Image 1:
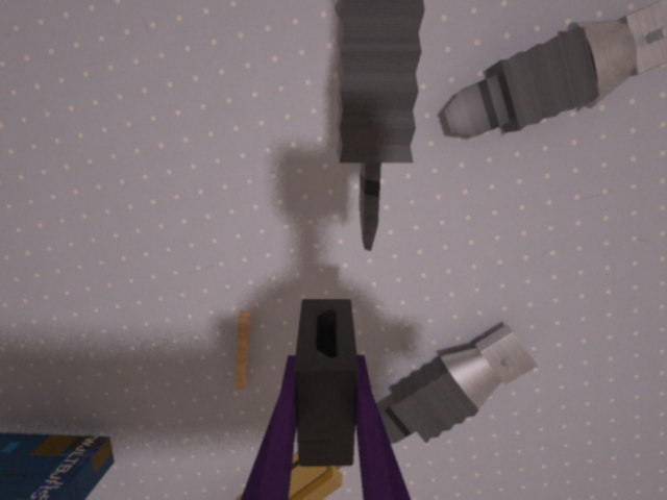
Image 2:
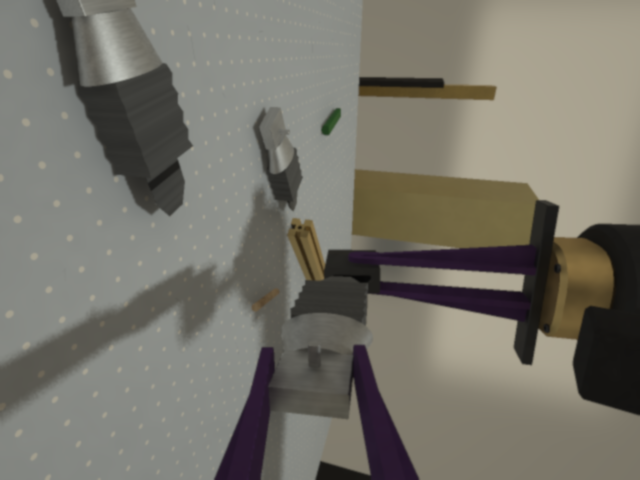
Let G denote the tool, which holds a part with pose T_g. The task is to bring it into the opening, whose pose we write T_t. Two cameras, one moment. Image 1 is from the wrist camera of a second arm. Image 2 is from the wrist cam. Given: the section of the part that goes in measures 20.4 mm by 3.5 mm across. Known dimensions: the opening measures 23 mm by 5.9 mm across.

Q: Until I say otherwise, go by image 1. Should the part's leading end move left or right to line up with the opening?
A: left
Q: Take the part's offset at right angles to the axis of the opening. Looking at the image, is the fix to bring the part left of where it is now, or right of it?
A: The fix is to bring it left.
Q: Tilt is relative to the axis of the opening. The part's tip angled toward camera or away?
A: toward
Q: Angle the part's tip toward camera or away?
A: away
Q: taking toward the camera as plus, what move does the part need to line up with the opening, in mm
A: +6.4 mm
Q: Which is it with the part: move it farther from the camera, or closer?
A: Move it closer to the camera, 6.4 mm.
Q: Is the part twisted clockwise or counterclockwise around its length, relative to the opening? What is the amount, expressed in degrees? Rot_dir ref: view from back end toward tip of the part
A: 0°
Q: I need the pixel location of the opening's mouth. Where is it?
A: (326, 329)
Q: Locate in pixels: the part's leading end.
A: (366, 245)
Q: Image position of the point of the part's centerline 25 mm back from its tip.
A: (369, 152)
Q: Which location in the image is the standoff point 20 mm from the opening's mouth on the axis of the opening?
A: (326, 268)
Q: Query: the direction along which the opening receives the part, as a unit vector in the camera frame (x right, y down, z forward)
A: [-0.01, 0.91, 0.42]
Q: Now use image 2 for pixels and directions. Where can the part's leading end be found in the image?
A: (341, 278)
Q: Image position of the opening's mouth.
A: (352, 280)
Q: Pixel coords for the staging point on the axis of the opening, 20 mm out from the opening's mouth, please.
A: (352, 294)
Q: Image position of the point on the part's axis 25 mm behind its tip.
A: (335, 298)
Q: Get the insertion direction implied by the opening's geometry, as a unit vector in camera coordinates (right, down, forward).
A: [0.09, -0.27, 0.96]
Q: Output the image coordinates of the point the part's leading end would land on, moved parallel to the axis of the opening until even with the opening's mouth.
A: (342, 262)
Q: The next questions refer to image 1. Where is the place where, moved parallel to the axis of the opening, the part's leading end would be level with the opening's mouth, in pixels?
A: (362, 318)
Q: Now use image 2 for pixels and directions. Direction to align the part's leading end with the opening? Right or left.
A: right
